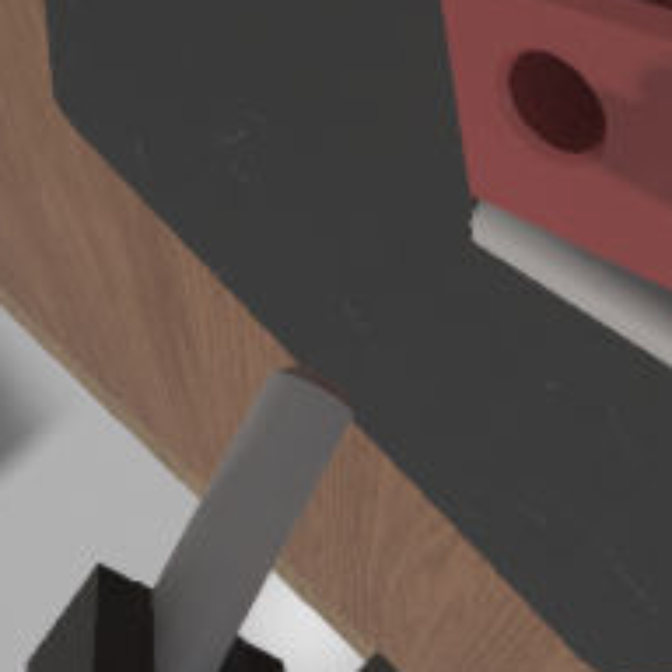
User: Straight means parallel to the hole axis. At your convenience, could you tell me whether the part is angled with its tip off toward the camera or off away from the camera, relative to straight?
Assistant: Toward
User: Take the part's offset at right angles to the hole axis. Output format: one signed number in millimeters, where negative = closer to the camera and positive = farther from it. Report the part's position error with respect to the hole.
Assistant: 6.4
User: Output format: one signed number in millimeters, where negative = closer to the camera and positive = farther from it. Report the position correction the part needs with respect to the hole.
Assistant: -6.4
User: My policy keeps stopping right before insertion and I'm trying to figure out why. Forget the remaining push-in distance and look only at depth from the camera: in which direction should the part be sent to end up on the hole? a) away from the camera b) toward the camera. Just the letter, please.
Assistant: b
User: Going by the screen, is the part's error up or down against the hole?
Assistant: The error is down on the screen.
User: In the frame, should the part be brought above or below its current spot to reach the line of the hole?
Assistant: Above
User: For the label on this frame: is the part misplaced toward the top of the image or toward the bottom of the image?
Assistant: Bottom
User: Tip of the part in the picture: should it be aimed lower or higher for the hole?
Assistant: lower
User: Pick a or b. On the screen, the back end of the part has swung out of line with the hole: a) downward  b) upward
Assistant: a
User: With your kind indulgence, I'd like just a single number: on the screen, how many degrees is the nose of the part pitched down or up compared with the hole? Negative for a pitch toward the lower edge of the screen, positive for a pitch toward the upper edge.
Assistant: +19°
